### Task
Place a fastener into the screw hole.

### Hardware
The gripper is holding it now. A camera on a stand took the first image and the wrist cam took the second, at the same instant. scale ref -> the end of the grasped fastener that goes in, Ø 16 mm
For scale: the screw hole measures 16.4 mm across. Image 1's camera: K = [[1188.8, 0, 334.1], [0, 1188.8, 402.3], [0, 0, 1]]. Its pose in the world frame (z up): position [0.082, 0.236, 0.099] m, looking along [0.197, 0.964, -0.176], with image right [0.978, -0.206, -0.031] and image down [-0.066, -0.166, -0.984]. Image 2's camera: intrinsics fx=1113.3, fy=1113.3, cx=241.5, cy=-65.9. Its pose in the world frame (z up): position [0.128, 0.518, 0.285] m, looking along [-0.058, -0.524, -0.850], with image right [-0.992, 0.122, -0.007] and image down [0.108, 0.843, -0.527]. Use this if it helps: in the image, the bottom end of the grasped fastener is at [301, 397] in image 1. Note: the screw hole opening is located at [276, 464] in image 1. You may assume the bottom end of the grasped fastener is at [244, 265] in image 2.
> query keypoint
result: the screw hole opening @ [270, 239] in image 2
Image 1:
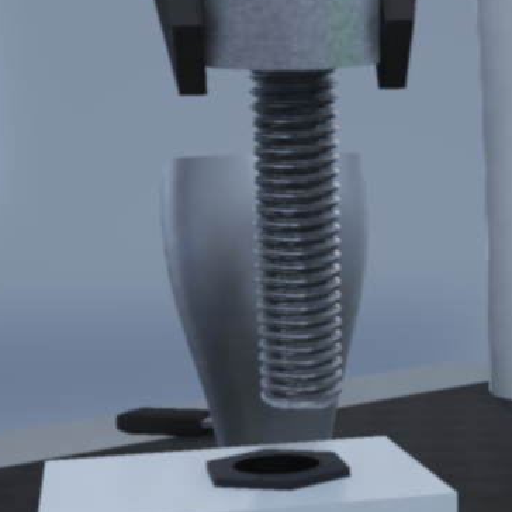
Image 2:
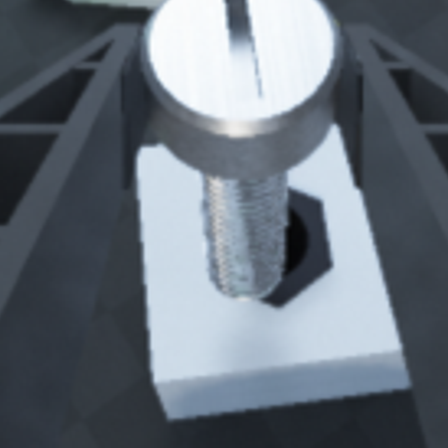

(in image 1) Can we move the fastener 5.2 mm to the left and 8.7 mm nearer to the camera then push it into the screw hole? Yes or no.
No. Swing the fastener's top 10 degrees further from the camera, pivoting on its lower end. Then make that move, and guide it straight in.
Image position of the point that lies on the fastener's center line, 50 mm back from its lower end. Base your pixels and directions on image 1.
[294, 131]
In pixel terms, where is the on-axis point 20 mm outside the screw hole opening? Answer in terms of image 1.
[272, 357]
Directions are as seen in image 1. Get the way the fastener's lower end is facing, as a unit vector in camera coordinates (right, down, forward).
[0.02, 0.94, 0.34]
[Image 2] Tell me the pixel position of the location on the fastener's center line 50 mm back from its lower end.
[242, 133]
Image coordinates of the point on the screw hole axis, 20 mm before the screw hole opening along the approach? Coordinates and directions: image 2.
[271, 209]
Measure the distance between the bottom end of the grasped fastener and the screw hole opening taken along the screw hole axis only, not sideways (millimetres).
10.9 mm
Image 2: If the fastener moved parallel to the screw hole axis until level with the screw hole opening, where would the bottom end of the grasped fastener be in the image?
[244, 279]
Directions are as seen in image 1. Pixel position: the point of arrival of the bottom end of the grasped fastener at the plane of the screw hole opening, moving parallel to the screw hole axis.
[303, 452]
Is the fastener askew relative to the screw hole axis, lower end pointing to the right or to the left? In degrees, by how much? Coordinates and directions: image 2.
0 degrees
